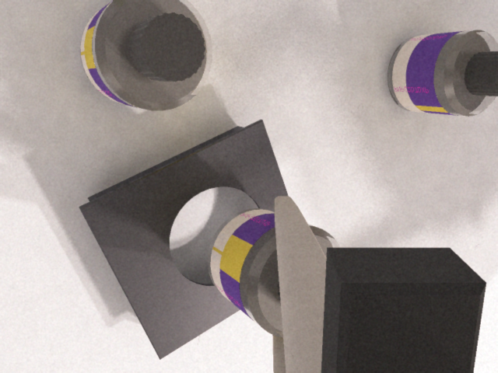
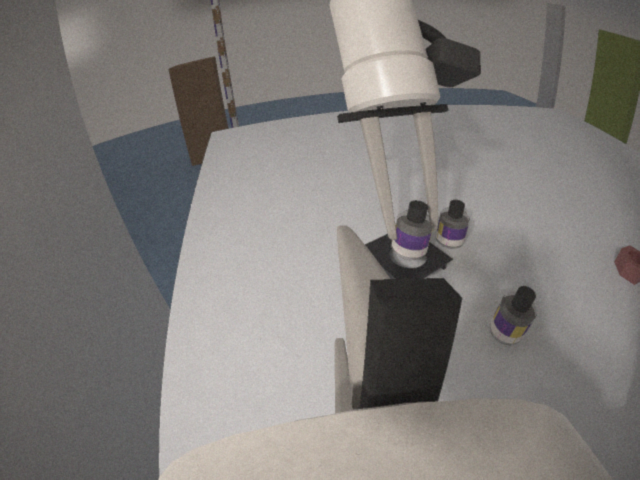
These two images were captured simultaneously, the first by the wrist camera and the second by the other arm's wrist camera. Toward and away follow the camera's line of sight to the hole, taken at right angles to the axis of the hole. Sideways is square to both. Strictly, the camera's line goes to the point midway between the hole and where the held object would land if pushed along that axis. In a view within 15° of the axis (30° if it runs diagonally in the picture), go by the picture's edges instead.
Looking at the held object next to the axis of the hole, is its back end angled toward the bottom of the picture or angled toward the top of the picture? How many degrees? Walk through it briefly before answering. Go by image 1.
Leading end at [250, 254]
10 mm back along its center line: [264, 262]
If it were straight, that would be at [265, 265]
The difference has a component of 2.1 px toward the top of the picture
At about 3.46 px/mm, that's 2.1 / 3.46 = 0.6 mm
Its back end leans asin(0.6 / 10) = 3° that way, so its leading end points toward the bottom of the picture
So: 3° up
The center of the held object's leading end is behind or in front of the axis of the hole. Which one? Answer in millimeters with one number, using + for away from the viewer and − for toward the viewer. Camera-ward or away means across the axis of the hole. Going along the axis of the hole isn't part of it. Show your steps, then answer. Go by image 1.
Image 1: leading end at [250, 254], hole at [219, 237]
Image 2: leading end at [408, 250], hole at [408, 254]
Let g be the gap along the axis, d the offset away from image 1's camera, and s the offset downward in image 1
s ≈ -1.5 mm
In image 1 it looks 10.7 mm out along the axis: 0.49 g + 0.87 d + 0.01 s = 10.7
In image 2 it looks 3.4 mm out along the axis: 0.76 g - 0.63 d + 0.16 s = 3.4
Solving: g = 10.2 mm, d = 6.6 mm
So: 6.6
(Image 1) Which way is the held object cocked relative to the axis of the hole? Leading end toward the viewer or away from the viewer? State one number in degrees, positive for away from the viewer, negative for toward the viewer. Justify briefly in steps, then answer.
Leading end at [250, 254]
10 mm back along its center line: [264, 262]
If it were straight, that would be at [265, 265]
The difference has a component of 2.1 px toward the viewer
At about 2.83 px/mm, that's 2.1 / 2.83 = 0.7 mm
Its back end leans asin(0.7 / 10) = 4° that way, so its leading end points away from the viewer
So: 4
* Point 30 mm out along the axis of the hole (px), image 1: [262, 270]
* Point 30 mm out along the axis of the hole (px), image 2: [412, 226]
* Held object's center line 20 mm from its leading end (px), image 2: [413, 230]
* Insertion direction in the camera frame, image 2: [0.07, 0.78, 0.62]
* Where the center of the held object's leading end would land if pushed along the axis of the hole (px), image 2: [407, 259]
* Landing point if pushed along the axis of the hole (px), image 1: [236, 244]
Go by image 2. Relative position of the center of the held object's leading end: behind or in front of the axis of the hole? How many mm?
6.7 mm in front
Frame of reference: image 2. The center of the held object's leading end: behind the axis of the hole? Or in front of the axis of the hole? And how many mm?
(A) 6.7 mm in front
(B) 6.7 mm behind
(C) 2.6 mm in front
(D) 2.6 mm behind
A
